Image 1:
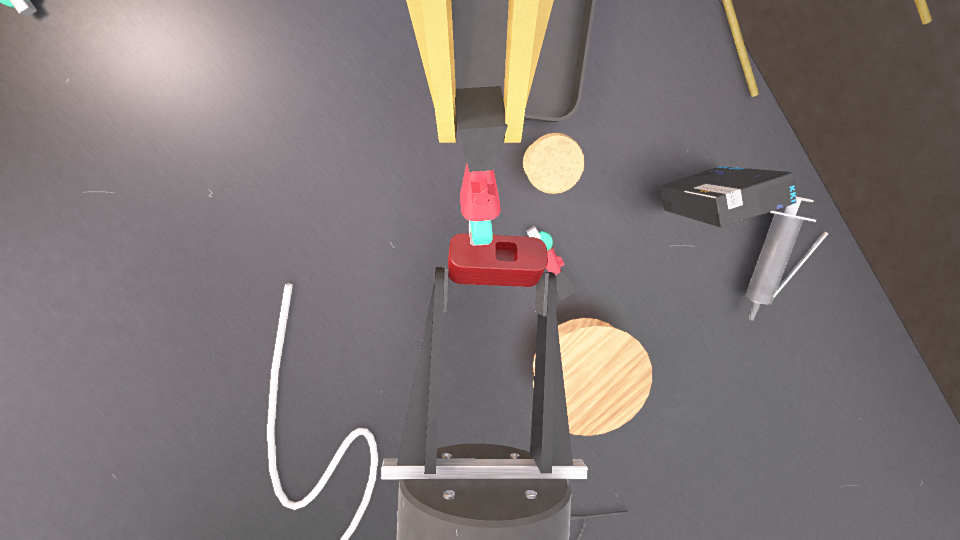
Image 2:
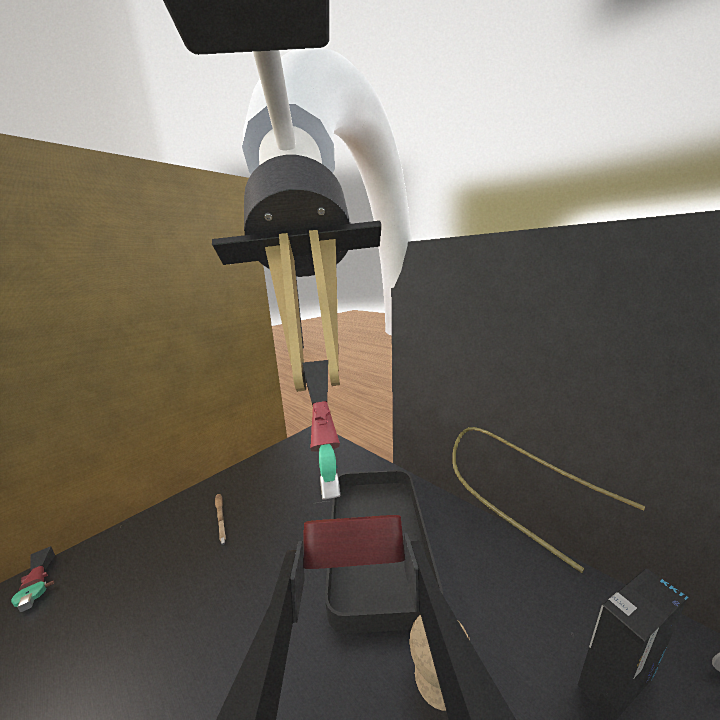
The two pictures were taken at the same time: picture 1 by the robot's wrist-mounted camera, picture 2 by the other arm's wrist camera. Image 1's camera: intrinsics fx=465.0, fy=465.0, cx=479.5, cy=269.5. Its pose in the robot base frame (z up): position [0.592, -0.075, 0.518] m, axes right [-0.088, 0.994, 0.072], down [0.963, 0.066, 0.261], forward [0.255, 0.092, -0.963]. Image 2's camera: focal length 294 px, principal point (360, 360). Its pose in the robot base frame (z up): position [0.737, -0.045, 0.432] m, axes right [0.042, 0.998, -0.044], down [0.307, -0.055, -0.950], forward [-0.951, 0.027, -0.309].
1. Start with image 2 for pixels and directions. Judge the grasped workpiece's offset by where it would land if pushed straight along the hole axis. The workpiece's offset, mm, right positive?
-12 mm

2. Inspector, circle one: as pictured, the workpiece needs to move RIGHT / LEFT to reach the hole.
Right

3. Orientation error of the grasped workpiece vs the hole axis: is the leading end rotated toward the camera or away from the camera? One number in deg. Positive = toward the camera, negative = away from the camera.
2

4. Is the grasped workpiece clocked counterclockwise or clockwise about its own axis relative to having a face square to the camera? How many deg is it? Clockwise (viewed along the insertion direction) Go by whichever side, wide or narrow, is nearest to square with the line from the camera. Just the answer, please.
counterclockwise, 1°

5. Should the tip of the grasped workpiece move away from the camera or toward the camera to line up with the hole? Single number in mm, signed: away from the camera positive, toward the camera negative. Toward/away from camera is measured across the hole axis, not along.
-1

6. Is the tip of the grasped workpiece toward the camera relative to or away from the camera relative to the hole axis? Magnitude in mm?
away, 1 mm

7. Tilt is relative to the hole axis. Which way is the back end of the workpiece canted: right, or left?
It's canted left.

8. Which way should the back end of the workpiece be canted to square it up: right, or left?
It should be canted right.
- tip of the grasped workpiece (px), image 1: (480, 237)
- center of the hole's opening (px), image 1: (506, 251)
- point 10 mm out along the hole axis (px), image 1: (510, 239)
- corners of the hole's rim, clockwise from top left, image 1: (495, 241), (516, 242), (518, 261), (495, 260)
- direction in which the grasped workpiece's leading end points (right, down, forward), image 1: [0.00, 0.49, 0.87]
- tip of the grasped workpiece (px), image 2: (331, 497)
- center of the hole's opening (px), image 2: (359, 518)
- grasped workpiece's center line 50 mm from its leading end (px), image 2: (319, 395)
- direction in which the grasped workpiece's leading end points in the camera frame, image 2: [0.17, 0.88, -0.44]
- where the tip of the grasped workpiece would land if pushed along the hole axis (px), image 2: (331, 520)
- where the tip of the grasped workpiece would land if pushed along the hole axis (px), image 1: (477, 248)
